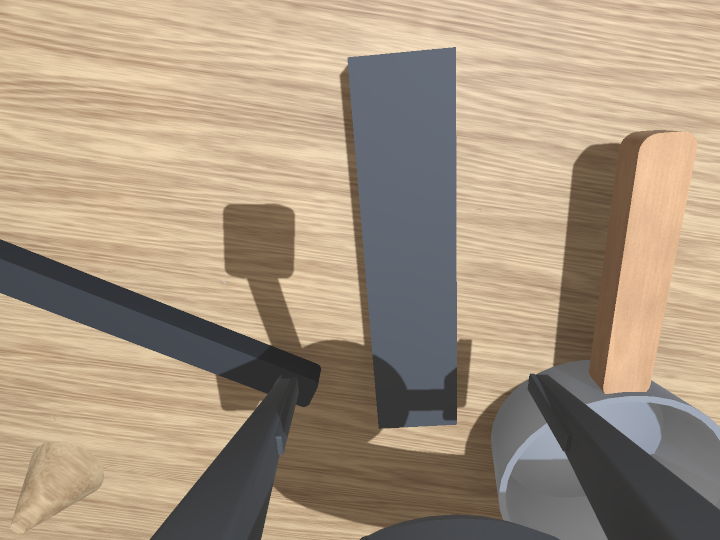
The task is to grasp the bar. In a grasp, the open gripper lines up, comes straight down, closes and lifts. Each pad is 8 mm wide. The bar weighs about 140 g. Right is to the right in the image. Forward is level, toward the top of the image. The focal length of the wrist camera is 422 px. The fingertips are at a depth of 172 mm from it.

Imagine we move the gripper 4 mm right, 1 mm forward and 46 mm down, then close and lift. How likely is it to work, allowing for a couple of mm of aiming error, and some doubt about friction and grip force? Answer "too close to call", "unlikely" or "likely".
too close to call
